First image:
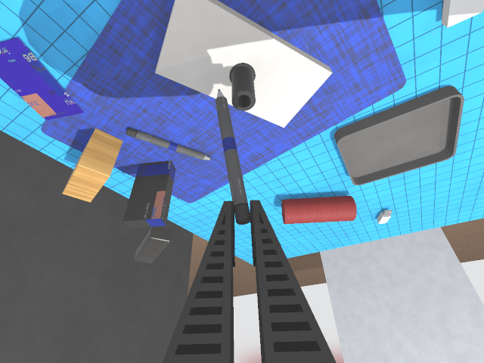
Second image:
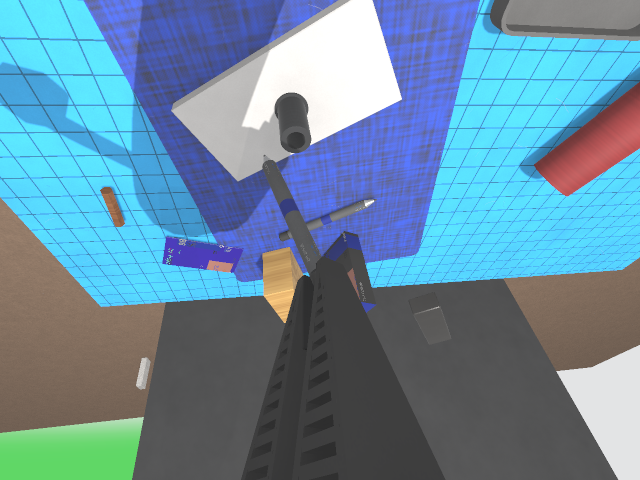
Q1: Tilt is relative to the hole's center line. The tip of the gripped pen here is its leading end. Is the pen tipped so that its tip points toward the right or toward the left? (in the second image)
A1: Its tip points toward the left.

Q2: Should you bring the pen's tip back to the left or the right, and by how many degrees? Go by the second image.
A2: The right, 14°

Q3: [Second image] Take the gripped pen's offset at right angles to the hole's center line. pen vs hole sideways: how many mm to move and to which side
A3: 19.8 mm, right

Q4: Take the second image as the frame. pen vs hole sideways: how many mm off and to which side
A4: 19.8 mm, left

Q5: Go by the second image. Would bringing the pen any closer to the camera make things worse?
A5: No
